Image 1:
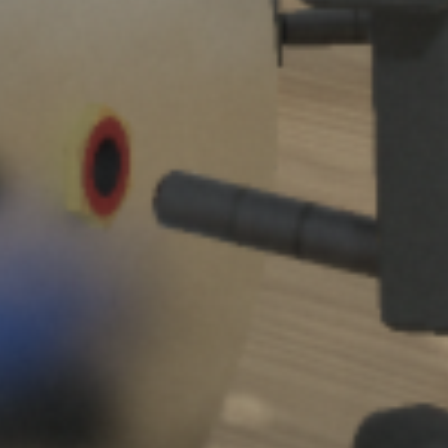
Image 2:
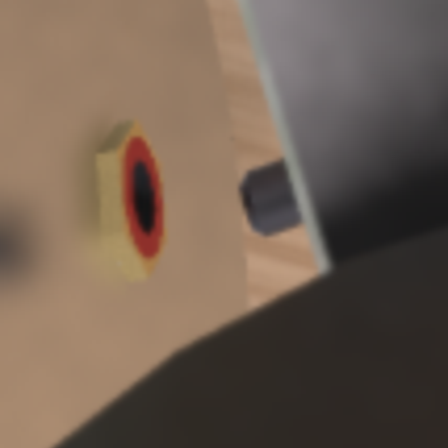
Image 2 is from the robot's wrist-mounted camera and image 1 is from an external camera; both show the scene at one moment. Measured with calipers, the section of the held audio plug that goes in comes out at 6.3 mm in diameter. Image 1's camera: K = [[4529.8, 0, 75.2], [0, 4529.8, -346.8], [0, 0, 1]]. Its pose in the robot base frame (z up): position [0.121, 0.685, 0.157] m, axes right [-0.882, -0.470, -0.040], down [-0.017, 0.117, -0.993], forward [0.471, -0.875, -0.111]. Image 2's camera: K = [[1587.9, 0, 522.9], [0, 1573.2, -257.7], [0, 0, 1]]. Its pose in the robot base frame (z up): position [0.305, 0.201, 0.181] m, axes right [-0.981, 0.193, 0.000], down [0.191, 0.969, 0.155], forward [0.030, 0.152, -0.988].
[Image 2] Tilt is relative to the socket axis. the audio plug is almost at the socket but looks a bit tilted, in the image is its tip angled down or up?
its tip is angled down.
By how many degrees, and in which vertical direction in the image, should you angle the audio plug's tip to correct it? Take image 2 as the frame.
9° up
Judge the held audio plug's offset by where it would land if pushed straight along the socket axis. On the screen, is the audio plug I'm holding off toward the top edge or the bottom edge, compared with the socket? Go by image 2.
bottom
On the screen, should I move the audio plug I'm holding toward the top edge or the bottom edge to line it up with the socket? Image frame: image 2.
top
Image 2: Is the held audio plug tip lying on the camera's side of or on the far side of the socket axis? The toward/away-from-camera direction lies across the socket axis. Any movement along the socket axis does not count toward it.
far side
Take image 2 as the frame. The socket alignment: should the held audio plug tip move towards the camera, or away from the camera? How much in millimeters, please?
towards, 3.1 mm
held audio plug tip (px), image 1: (160, 196)
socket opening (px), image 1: (106, 166)
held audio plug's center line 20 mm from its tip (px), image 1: (333, 237)
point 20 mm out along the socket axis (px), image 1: (271, 179)
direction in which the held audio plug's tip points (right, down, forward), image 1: [-0.92, -0.18, 0.36]
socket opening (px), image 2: (143, 197)
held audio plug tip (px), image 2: (246, 207)
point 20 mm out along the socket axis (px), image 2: (360, 156)
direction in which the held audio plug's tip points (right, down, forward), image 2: [-0.94, 0.31, -0.13]
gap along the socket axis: 8.4 mm
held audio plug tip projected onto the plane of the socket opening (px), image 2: (157, 224)
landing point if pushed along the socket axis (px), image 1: (91, 190)
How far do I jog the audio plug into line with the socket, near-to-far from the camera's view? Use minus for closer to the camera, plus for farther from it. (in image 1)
+3.0 mm
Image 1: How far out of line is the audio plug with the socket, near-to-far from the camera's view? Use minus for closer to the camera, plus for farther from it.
-3.0 mm
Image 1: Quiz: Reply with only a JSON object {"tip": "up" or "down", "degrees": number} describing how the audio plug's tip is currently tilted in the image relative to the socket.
{"tip": "up", "degrees": 8}
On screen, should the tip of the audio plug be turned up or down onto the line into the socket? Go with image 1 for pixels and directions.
down
